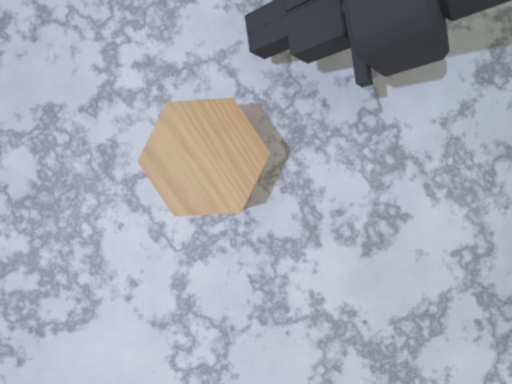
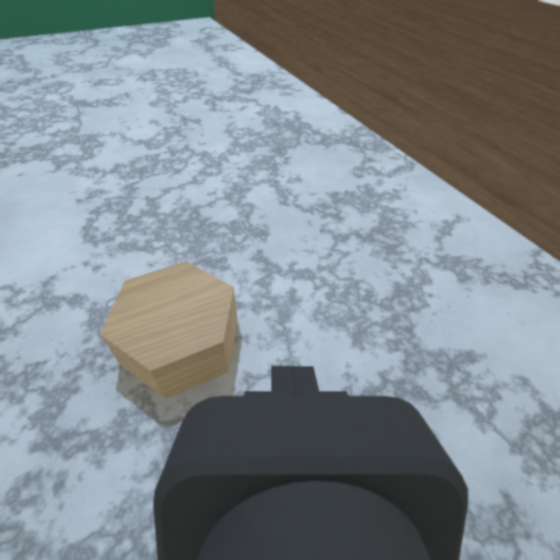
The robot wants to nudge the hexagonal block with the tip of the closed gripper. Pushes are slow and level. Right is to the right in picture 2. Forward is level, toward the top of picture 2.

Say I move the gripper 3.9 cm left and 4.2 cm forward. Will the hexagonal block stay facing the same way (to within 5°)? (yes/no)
no

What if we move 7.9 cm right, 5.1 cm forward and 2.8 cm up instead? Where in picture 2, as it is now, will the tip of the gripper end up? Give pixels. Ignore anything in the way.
(439, 267)

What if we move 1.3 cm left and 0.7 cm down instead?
(266, 385)
